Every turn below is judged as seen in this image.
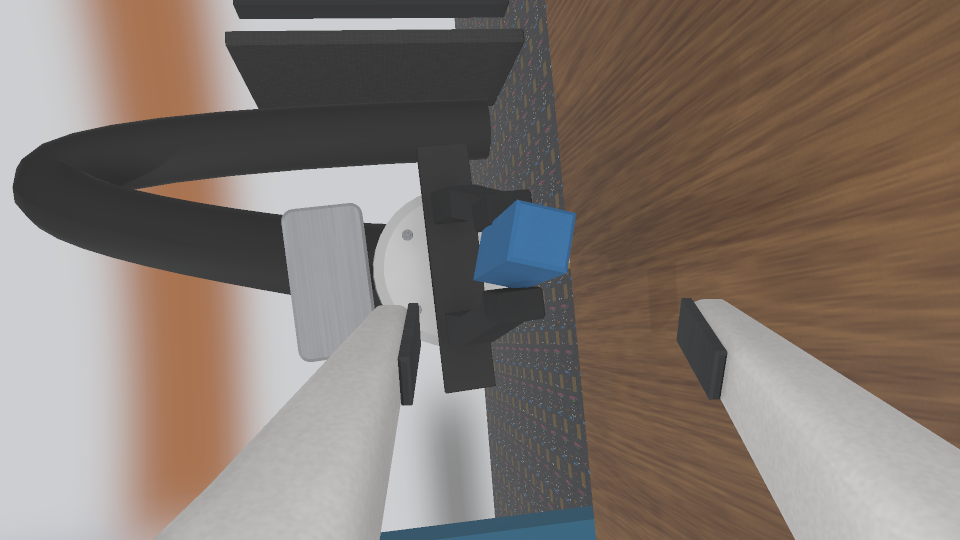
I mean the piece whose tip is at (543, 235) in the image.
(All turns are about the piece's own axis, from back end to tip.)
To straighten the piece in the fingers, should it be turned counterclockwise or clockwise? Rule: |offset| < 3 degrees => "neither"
counterclockwise
